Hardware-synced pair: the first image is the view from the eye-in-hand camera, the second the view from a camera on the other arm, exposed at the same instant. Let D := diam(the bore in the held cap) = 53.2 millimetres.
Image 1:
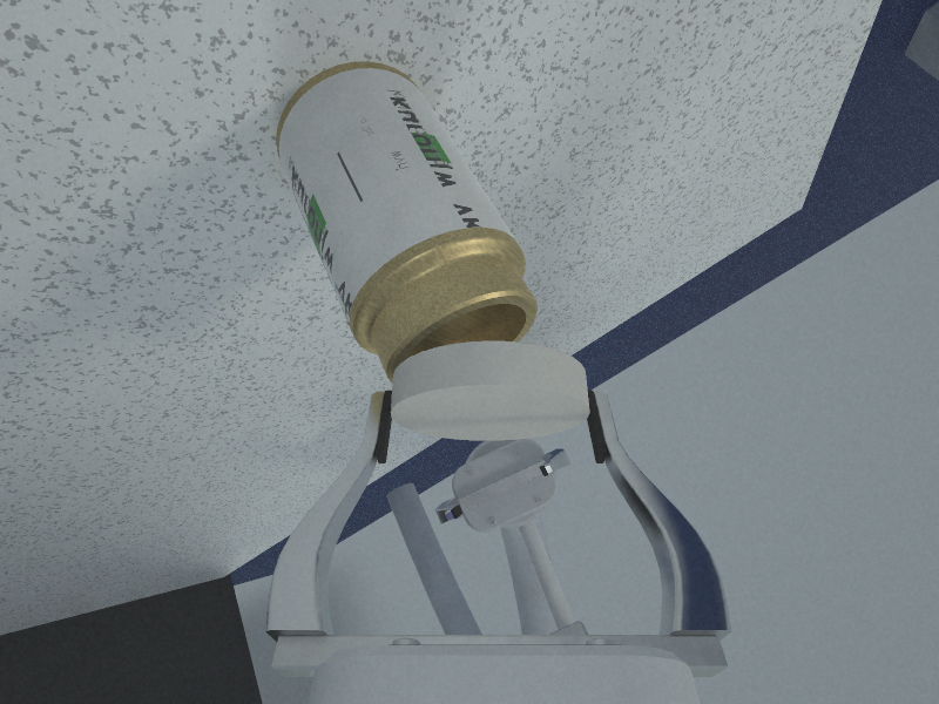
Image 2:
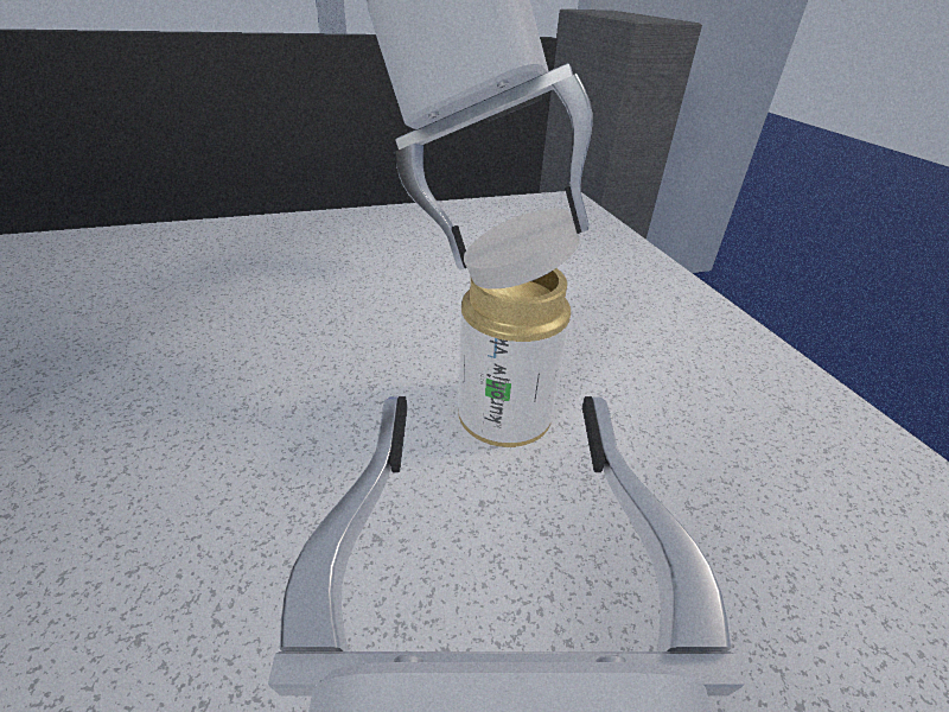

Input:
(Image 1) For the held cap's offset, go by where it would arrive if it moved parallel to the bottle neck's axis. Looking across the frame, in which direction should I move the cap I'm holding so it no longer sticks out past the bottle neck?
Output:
To the left.
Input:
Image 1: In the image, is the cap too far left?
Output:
No
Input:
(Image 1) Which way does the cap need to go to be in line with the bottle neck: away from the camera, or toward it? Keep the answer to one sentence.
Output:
It needs to go toward the camera.
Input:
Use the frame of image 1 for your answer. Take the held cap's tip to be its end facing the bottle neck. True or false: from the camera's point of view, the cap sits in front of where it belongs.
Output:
False
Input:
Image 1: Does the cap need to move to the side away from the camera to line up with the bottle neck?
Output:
No
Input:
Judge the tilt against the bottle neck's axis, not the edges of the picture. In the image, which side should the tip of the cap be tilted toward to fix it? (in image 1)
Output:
Left
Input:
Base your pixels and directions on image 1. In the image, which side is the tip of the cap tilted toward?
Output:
Right
